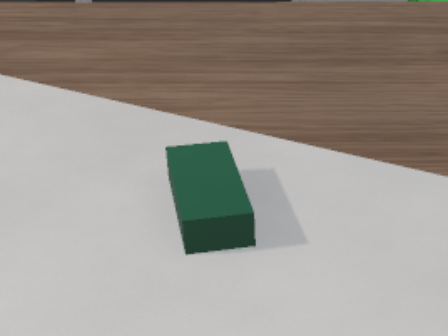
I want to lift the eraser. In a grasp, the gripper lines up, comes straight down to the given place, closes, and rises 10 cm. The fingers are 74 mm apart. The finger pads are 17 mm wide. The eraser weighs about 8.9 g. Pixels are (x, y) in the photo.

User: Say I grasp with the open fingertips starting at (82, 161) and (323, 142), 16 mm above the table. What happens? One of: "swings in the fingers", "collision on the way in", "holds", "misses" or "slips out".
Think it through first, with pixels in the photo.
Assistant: Way in: clear.
Between the pads: nothing. They close 5 mm short of it.
Answer: misses
